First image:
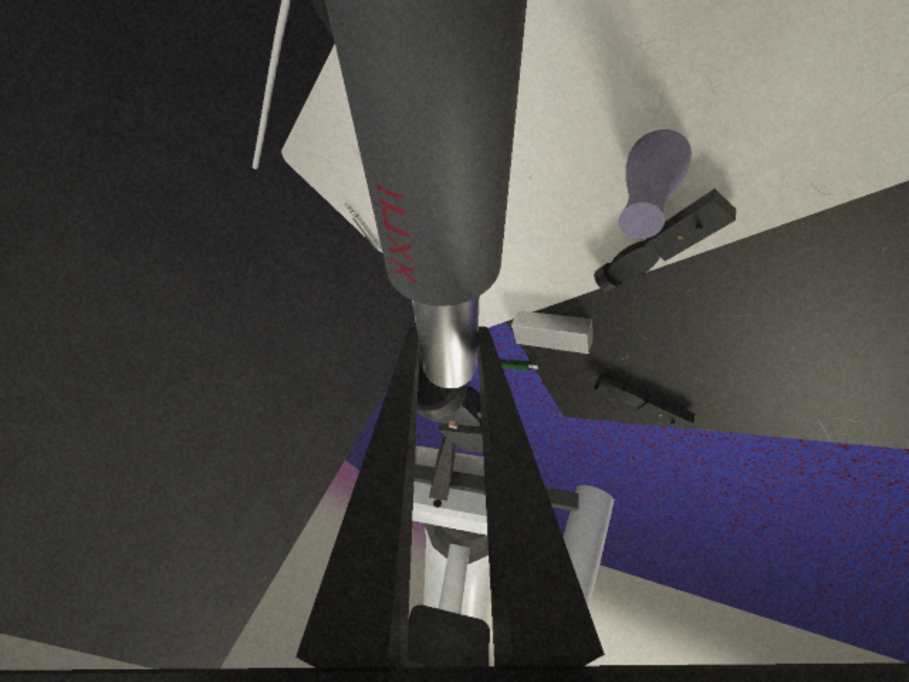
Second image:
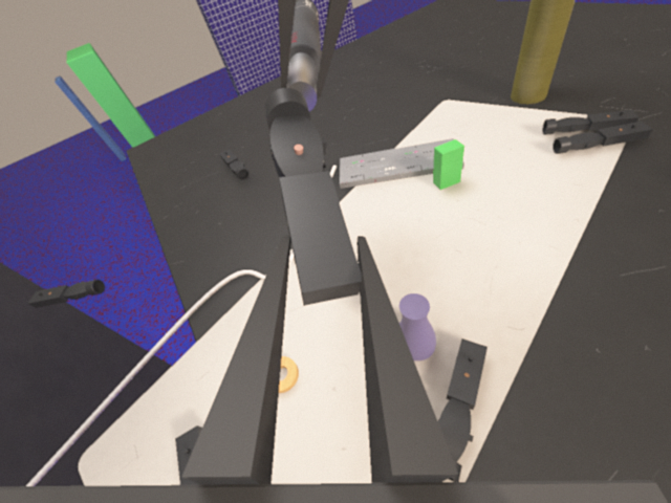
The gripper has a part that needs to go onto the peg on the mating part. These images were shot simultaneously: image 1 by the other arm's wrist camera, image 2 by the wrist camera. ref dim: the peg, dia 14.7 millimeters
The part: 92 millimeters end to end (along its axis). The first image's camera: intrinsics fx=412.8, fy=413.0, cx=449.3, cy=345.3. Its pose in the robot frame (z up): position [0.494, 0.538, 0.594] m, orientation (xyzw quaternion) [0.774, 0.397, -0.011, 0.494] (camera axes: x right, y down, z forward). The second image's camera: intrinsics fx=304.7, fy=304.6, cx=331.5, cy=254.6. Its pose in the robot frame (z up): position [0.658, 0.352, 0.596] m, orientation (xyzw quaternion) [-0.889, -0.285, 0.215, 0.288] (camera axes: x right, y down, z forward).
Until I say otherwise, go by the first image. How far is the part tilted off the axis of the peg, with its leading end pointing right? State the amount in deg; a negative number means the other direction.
-13.2
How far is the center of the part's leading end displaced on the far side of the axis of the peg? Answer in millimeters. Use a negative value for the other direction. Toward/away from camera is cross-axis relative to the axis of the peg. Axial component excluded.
1.8
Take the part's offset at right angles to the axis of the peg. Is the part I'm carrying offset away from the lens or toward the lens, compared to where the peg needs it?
It's offset away from the lens.
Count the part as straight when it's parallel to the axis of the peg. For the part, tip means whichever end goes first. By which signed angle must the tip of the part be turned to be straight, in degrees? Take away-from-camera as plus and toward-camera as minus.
+7.7°
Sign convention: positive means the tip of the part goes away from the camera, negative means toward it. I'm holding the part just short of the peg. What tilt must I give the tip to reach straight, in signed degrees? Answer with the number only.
7.7
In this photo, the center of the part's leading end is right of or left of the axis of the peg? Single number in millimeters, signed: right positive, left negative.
-6.4
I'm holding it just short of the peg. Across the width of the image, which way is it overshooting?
To the left.
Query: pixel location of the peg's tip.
(450, 364)
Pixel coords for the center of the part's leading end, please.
(429, 379)
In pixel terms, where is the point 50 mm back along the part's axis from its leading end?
(465, 420)
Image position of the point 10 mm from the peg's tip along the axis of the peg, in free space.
(451, 381)
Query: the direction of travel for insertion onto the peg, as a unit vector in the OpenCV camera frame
[-0.03, -0.55, -0.83]
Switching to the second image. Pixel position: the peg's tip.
(301, 97)
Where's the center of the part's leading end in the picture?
(286, 107)
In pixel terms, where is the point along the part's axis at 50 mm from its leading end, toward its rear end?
(307, 191)
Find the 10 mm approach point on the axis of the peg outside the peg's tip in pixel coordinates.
(300, 107)
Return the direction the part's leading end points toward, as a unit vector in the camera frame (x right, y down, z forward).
[-0.23, -0.86, 0.46]
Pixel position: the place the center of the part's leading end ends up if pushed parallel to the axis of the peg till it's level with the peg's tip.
(287, 97)
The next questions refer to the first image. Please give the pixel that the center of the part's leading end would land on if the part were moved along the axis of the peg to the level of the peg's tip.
(426, 361)
